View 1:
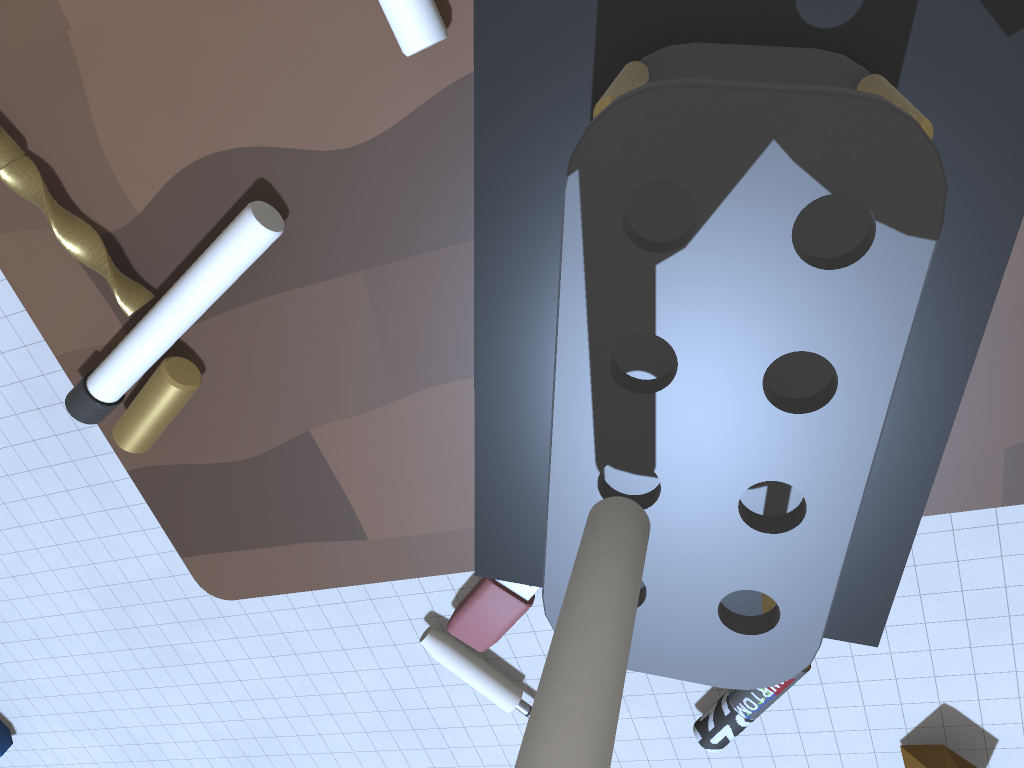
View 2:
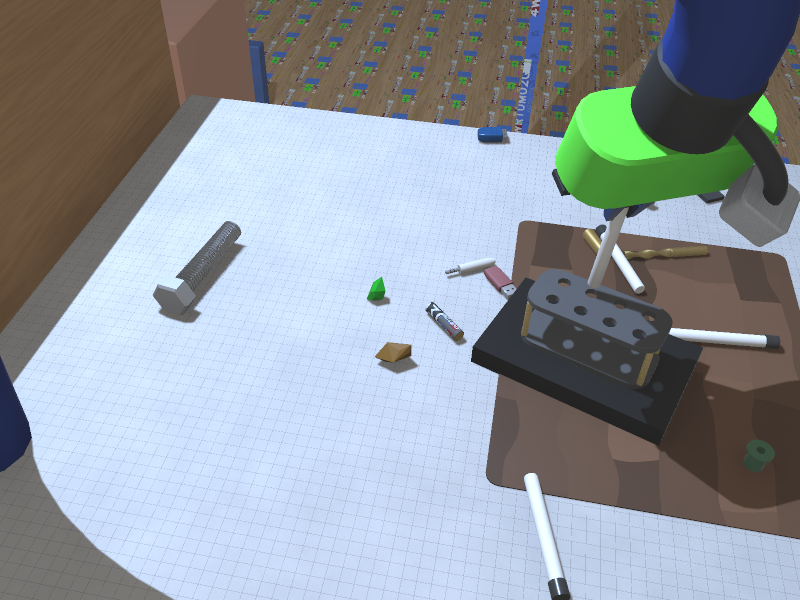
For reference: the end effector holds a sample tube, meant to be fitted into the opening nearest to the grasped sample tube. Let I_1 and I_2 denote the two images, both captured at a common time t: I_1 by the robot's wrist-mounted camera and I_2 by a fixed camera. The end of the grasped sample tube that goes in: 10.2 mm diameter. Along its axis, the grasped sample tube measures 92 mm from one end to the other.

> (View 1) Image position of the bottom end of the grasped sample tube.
(619, 520)
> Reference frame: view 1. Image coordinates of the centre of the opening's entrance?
(628, 486)
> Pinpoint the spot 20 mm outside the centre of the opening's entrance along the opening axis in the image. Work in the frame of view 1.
(615, 563)
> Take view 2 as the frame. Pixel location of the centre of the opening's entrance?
(592, 293)
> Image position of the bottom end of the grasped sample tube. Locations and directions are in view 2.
(593, 284)
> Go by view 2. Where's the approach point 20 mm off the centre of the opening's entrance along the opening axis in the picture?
(596, 274)
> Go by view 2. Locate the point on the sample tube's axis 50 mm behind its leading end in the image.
(611, 235)
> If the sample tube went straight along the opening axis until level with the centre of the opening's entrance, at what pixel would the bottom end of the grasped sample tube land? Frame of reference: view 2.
(591, 292)
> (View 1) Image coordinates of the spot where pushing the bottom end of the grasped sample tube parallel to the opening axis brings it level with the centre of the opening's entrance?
(625, 488)
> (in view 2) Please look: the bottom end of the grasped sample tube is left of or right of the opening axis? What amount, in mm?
left, 0.5 mm
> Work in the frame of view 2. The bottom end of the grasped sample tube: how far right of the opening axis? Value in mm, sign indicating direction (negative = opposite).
-0.5
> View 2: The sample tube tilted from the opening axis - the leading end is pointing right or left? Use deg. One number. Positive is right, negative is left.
-4
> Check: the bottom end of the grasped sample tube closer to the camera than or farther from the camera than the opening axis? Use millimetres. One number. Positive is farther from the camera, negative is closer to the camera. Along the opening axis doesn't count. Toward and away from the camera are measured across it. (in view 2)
0.7
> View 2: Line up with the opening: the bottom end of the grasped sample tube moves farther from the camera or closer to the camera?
closer
